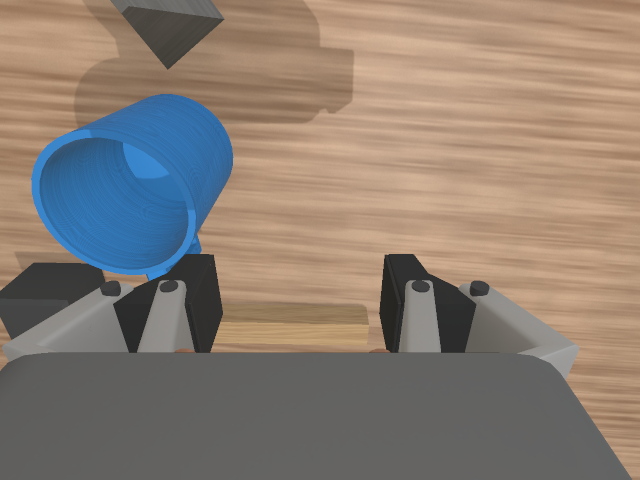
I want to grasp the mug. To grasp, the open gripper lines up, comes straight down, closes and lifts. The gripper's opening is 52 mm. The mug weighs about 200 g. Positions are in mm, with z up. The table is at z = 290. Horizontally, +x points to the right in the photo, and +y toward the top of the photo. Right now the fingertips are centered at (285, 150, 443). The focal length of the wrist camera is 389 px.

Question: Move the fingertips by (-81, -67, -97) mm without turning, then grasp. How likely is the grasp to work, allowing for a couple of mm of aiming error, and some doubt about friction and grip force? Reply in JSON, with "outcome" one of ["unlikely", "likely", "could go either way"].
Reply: {"outcome": "likely"}
